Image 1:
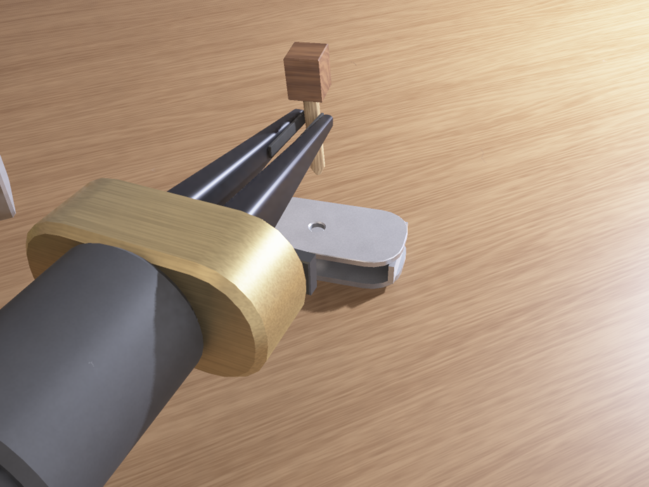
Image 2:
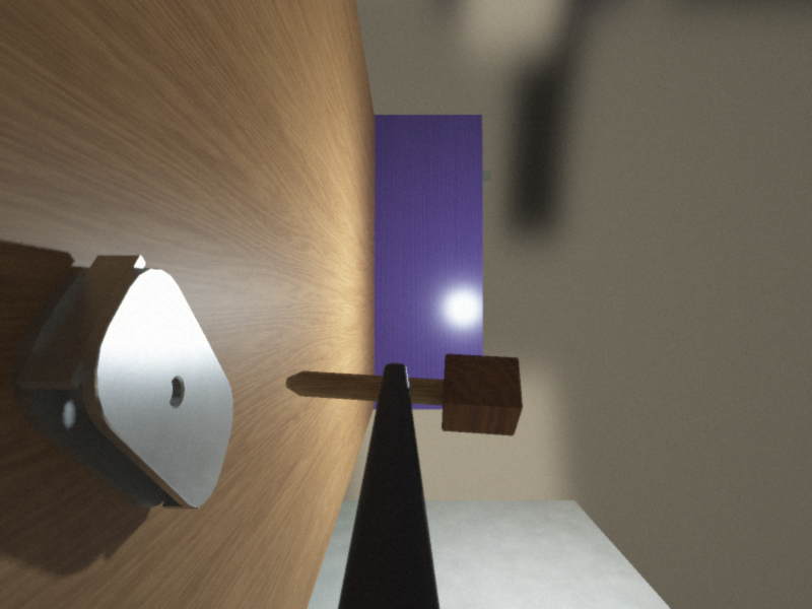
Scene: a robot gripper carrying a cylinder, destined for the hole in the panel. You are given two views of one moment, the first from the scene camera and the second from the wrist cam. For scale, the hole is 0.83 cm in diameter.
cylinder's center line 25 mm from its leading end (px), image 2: [368, 387]
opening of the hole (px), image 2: [176, 391]
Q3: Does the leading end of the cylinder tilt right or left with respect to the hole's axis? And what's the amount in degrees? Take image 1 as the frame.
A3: right, 3.4°
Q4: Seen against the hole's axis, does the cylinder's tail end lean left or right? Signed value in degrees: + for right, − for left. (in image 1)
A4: -3.4
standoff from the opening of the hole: 32.6 mm
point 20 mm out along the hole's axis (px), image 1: [316, 196]
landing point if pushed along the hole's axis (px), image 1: [319, 223]
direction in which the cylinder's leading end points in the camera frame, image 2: [-1.00, -0.05, 0.09]
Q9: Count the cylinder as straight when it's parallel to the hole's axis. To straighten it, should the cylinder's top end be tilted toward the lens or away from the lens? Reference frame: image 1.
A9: Away from the lens, 4.5 degrees.
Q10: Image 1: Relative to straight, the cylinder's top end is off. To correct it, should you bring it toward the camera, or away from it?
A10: away
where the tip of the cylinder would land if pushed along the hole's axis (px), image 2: [181, 382]
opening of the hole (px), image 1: [317, 226]
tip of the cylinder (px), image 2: [287, 382]
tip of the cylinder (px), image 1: [318, 173]
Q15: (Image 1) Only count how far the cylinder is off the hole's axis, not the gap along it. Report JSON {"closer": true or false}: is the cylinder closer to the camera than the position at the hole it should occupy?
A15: {"closer": false}
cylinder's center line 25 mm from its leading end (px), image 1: [314, 132]
